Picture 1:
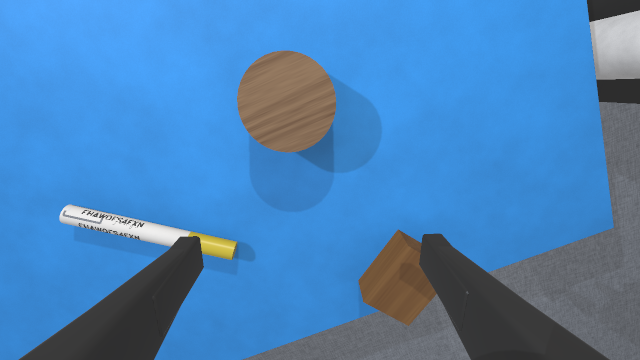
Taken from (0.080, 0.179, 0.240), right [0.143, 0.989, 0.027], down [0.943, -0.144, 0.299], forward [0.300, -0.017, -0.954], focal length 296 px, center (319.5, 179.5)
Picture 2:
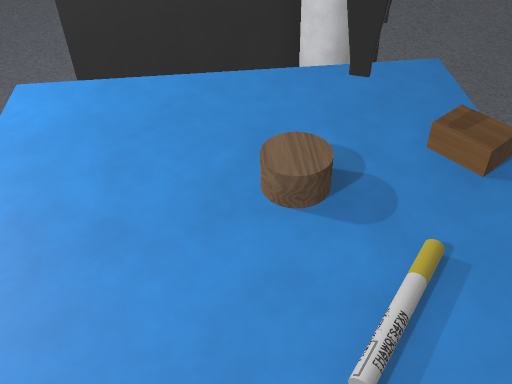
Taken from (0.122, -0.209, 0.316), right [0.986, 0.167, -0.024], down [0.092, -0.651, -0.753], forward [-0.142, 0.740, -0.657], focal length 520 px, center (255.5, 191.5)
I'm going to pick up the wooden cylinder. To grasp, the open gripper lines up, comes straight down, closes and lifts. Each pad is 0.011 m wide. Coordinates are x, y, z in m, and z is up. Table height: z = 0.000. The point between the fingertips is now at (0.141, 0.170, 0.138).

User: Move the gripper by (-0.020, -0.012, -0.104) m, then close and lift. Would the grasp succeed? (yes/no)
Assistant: no
